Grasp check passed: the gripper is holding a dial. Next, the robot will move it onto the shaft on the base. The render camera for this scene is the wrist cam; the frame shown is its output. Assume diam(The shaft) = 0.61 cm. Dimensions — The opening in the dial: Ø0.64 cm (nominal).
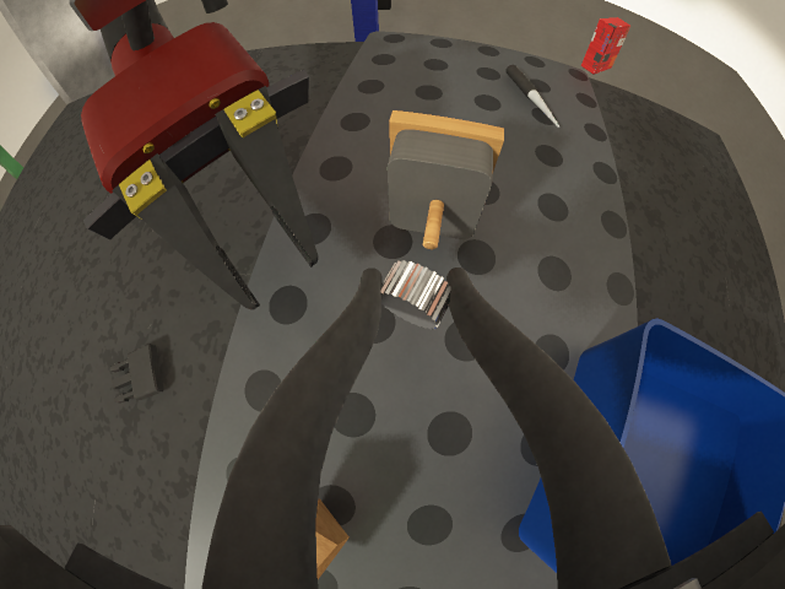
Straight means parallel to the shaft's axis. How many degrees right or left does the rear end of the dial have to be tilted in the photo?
17° right.
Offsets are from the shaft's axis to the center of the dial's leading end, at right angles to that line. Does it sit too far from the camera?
No.
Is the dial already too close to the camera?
Yes
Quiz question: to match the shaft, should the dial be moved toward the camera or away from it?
Away from it
